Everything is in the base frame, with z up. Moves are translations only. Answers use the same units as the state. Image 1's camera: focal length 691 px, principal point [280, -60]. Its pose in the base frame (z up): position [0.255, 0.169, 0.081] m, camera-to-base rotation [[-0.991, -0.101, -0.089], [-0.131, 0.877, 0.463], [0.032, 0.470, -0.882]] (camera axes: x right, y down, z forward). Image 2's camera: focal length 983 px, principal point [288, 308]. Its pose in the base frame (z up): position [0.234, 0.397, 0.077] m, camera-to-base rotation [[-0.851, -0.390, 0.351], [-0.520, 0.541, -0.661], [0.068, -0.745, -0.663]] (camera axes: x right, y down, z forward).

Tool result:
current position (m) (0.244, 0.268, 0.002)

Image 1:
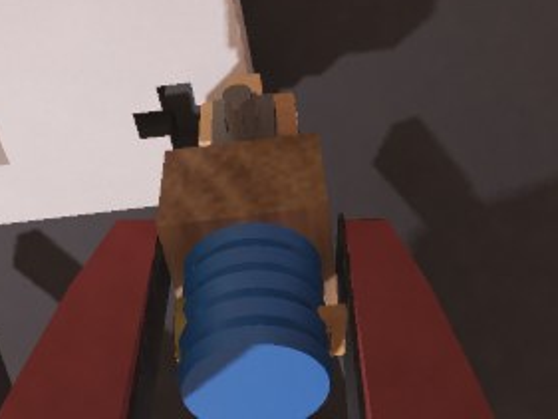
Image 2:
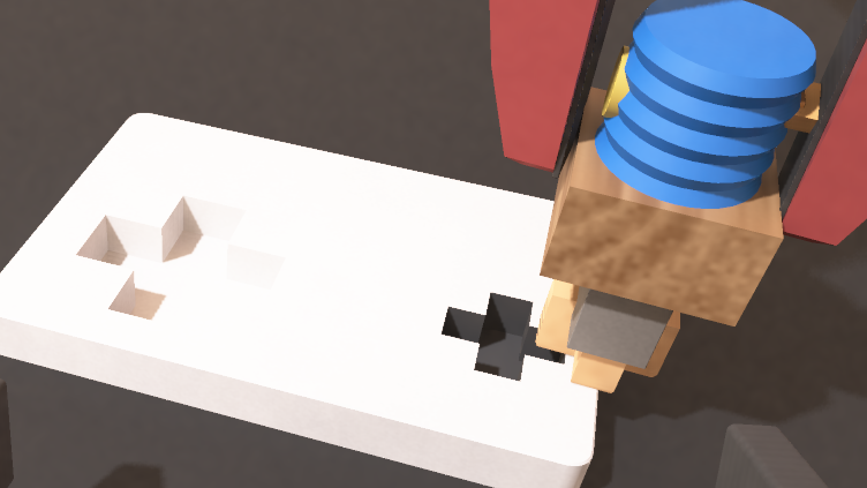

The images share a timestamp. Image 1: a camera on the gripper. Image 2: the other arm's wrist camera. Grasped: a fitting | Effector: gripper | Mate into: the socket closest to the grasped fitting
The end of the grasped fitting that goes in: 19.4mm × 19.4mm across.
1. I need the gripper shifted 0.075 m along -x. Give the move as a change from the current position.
(-0.075, 0.000, 0.000)

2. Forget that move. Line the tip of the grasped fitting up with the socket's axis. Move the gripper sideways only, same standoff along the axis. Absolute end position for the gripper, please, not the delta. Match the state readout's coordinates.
(0.258, 0.273, 0.002)
